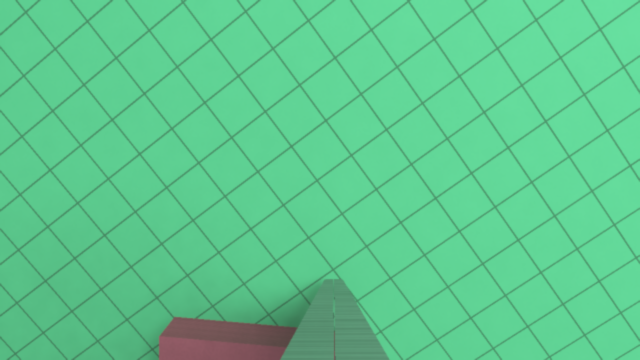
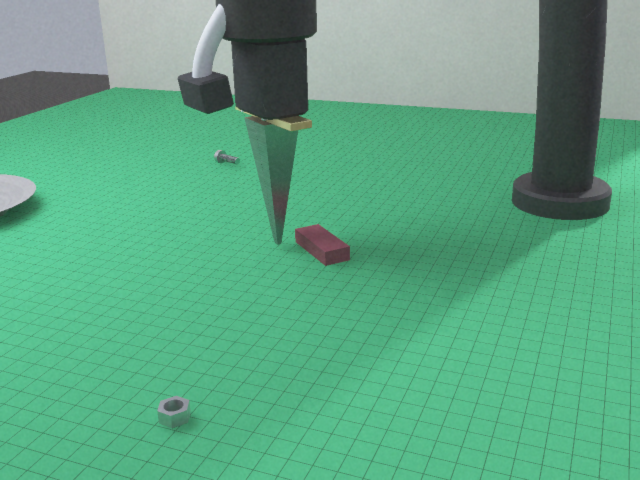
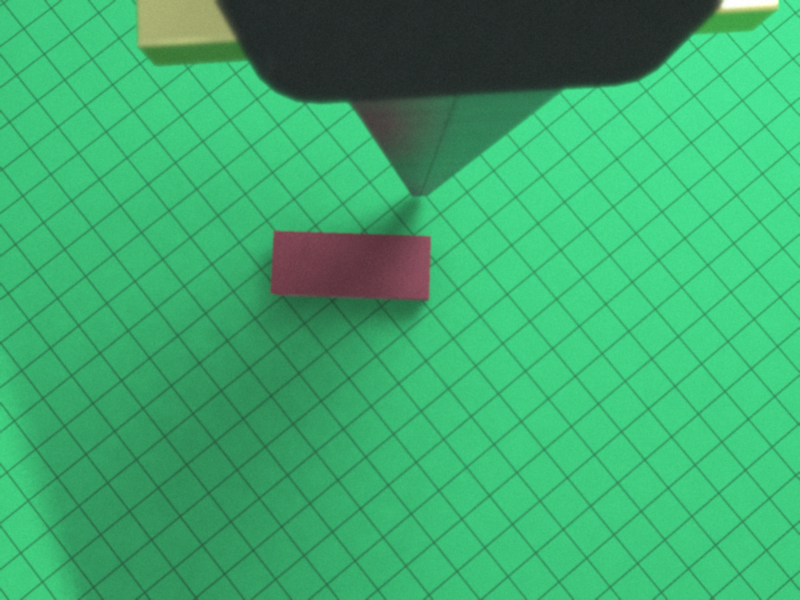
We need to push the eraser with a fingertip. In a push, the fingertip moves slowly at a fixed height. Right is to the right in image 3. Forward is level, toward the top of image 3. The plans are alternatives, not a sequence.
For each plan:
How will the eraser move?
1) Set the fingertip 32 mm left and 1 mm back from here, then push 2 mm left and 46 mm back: It slides, and turns counterclockwise by about 50° (seen from above).
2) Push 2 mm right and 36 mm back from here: It slides, and turns clockwise by about 30° (seen from above).
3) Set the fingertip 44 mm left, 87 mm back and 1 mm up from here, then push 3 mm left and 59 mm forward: It slides, and turns clockwise by about 20° (seen from above).
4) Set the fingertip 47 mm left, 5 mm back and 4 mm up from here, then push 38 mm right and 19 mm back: It slides, and turns clockwise by about 10° (seen from above).
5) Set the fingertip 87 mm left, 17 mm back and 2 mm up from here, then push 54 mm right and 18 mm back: It slides, and turns counterclockwise by about 15° (seen from above).
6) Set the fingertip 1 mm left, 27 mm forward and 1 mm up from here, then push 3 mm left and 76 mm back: It slides, and turns clockwise by about 50° (seen from above).
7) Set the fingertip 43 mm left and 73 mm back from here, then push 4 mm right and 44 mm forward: It slides, and turns clockwise by about 20° (seen from above).
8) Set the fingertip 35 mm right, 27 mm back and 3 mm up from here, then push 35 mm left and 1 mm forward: It slides along with almost no turn.
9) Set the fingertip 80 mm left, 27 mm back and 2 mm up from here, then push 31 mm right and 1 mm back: It slides along with almost no turn.
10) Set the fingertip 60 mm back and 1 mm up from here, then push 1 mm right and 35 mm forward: It slides, and turns counterclockwise by about 25° (seen from above).
